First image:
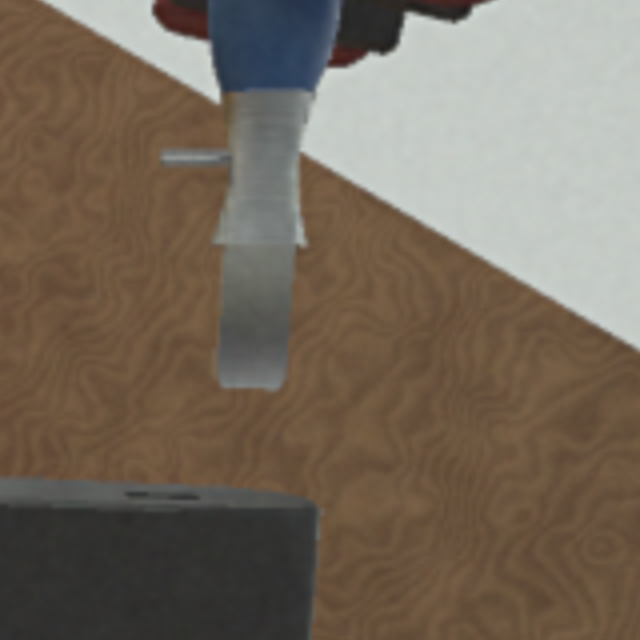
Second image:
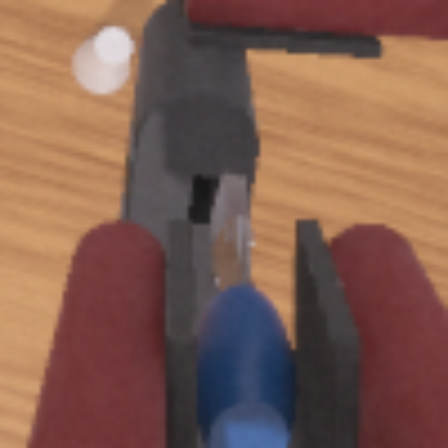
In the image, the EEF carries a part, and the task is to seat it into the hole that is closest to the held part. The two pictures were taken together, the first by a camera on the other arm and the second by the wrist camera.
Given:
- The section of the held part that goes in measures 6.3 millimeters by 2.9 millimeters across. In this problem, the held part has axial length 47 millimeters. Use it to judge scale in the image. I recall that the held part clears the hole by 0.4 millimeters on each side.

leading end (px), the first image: [248, 387]
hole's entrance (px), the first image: [161, 496]
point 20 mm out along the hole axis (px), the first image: [173, 296]
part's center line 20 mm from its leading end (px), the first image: [262, 180]
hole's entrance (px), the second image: [204, 200]
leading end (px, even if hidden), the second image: [227, 193]
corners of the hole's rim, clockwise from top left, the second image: [193, 175], [221, 178], [214, 225], [187, 222]
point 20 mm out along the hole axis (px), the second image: [207, 279]
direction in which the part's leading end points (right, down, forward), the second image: [0.05, -0.32, 0.95]
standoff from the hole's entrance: 11.3 mm
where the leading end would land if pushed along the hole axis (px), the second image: [224, 153]
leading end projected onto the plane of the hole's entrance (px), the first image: [240, 501]
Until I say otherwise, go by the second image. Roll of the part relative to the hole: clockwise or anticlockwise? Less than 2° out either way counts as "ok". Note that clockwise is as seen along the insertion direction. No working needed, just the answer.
clockwise
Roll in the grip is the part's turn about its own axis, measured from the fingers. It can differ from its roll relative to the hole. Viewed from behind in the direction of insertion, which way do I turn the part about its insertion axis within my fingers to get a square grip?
Anticlockwise
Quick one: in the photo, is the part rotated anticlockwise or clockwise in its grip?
It's rotated clockwise in its grip.
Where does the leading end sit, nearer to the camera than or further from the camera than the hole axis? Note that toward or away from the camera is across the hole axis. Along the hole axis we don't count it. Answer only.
nearer
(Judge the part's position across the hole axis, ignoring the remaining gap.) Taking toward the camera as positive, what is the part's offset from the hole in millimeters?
6.8 mm
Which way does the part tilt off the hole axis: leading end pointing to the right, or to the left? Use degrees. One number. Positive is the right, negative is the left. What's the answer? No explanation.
0
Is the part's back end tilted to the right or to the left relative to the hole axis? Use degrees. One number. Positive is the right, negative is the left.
0
